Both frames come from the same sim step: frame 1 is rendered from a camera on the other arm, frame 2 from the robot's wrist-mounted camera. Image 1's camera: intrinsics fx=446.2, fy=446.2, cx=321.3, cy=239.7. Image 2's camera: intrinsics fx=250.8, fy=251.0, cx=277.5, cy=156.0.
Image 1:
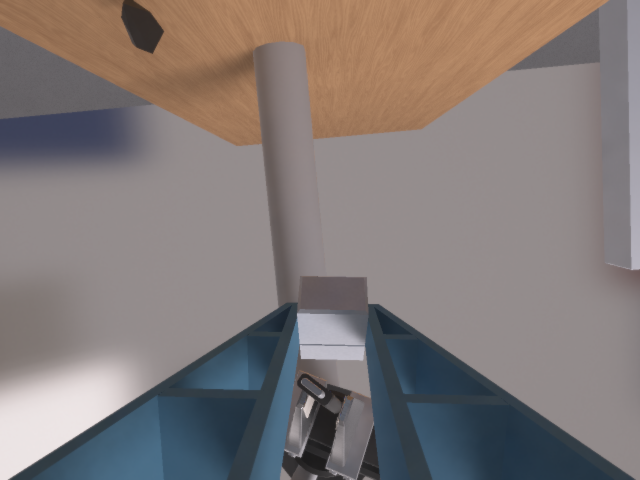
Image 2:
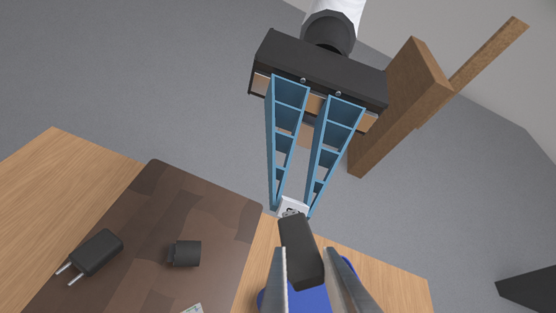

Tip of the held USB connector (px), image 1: (311, 386)
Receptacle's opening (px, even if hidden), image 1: (332, 341)
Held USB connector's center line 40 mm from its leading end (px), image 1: (326, 399)
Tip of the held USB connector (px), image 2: (289, 212)
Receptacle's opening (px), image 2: (293, 211)
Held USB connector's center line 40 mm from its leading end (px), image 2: (304, 267)
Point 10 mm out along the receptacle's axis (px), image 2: (295, 214)
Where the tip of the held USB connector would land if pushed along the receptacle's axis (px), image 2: (284, 205)
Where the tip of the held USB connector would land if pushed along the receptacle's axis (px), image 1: (309, 347)
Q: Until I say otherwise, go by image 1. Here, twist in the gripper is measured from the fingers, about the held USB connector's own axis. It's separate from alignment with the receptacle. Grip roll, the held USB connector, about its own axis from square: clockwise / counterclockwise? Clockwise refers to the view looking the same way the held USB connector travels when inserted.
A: Counterclockwise
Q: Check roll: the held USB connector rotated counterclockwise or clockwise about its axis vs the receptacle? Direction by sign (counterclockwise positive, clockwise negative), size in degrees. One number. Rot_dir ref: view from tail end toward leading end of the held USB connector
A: 36
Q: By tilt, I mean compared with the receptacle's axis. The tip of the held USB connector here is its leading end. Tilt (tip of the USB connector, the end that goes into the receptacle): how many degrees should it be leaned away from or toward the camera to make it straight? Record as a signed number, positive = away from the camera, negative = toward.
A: 18°
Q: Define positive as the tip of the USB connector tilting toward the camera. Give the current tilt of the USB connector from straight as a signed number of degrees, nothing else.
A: 18
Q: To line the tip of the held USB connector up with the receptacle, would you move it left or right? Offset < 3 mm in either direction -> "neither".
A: Right
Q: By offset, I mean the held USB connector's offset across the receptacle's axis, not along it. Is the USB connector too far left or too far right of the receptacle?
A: left
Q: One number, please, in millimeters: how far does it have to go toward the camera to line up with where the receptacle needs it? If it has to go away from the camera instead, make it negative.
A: -2 mm
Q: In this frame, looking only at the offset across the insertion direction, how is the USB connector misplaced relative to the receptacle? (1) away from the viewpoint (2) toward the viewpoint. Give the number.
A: 2
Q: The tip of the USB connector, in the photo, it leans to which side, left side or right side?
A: left
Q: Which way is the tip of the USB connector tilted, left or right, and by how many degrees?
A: Left, 7 degrees
